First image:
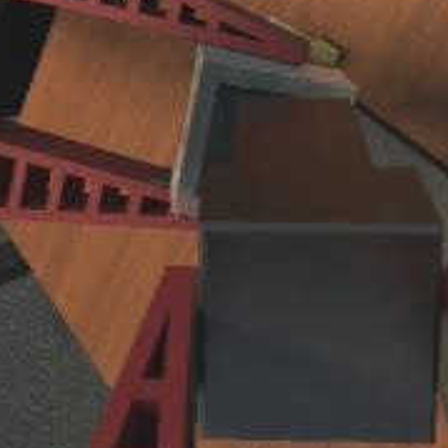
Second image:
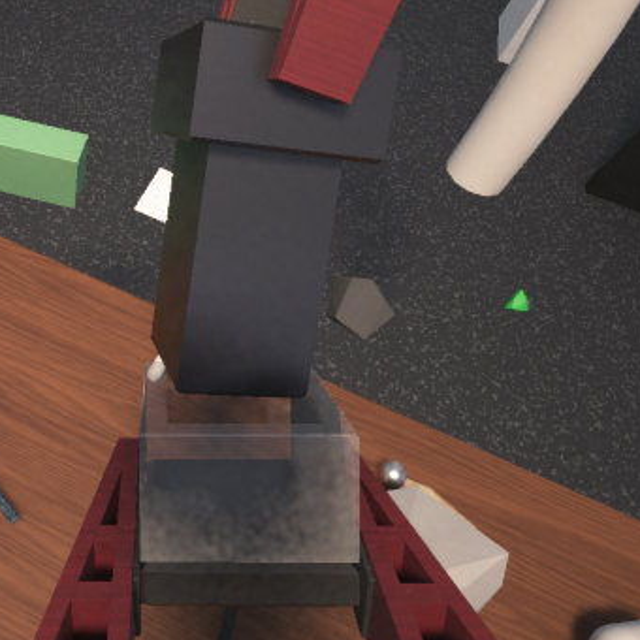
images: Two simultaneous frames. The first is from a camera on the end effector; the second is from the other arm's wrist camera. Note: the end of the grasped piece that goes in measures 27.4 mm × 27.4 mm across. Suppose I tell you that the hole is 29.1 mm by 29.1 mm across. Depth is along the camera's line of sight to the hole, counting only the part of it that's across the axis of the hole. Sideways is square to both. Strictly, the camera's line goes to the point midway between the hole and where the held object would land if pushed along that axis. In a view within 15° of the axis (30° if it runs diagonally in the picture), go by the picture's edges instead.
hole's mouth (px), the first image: x=264, y=150
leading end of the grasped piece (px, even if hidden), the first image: x=291, y=149
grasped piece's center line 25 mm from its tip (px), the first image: x=298, y=197
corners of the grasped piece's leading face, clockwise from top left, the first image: x=240, y=99, x=343, y=100, x=341, y=197, x=240, y=196
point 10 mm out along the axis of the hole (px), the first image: x=269, y=163
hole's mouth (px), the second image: x=235, y=392
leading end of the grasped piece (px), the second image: x=221, y=369
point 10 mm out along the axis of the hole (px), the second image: x=235, y=345
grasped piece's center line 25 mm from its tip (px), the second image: x=237, y=259
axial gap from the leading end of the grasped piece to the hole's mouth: 3 mm
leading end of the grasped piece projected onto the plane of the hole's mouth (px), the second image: x=221, y=381
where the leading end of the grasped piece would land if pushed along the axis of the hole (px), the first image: x=289, y=145

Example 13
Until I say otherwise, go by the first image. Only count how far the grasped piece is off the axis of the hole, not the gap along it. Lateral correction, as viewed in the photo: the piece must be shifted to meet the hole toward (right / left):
Left

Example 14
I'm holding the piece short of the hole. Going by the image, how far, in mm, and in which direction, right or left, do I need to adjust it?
6 mm, left

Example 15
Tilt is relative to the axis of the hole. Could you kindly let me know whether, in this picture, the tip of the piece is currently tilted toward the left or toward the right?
The tip is tilted toward the right.

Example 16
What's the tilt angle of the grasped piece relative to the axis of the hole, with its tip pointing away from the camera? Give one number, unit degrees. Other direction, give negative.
-4.9

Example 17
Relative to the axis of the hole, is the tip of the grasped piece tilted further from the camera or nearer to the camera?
nearer

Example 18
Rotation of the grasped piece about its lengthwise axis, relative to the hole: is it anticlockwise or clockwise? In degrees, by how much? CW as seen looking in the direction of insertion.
anticlockwise, 11.9 degrees

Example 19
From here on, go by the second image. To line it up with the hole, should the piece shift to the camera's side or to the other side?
the camera's side

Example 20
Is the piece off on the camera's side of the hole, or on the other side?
the other side
